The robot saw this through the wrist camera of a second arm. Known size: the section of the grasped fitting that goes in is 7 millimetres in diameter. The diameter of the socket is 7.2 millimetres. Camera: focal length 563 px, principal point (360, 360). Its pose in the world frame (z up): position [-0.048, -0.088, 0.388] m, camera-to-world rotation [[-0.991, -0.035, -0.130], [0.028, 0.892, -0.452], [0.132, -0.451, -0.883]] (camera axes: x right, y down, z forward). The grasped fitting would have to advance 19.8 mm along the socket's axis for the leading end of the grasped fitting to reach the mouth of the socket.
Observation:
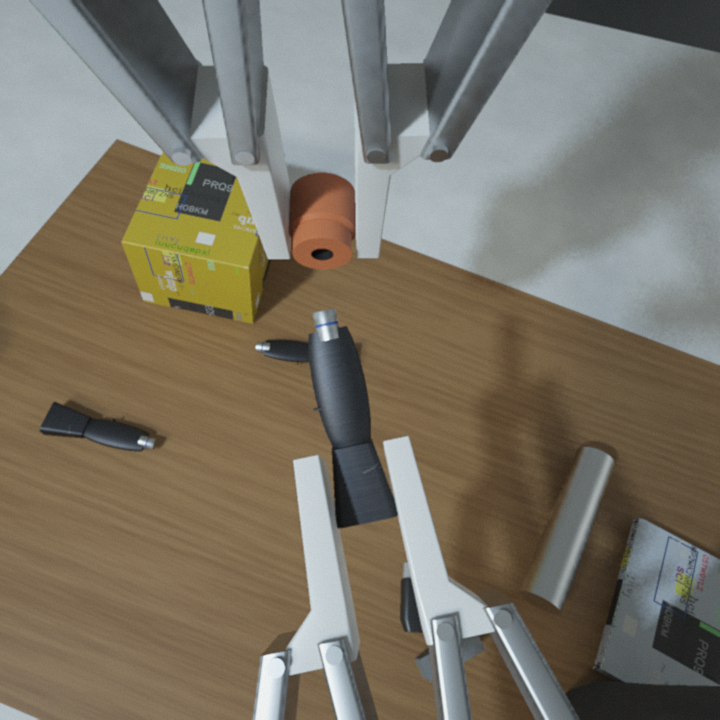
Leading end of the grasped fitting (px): (323, 310)
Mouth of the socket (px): (322, 254)
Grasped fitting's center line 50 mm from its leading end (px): (357, 472)
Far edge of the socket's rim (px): (322, 260)
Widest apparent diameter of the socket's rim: 23 px
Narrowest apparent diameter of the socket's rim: 12 px
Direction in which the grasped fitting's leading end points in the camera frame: [-0.20, -0.98, -0.04]
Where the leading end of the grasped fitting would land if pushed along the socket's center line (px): (324, 253)
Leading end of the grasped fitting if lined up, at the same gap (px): (321, 311)
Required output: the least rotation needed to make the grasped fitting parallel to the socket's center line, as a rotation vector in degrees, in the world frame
[21, -2, -14]
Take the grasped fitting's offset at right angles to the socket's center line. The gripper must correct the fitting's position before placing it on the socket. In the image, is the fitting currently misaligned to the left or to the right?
To the right
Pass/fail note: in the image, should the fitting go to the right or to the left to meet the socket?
To the left
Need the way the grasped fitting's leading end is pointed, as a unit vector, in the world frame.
[0.24, -0.86, 0.45]
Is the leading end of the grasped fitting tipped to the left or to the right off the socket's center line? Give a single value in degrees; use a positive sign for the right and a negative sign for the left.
-12.6
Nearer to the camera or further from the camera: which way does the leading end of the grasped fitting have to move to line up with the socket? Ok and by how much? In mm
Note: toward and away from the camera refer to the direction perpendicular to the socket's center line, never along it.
Further, 0.5 mm
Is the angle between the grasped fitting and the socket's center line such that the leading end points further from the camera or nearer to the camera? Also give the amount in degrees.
Nearer, 22.6°
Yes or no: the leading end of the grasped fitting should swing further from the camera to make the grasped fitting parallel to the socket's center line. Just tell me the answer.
Yes
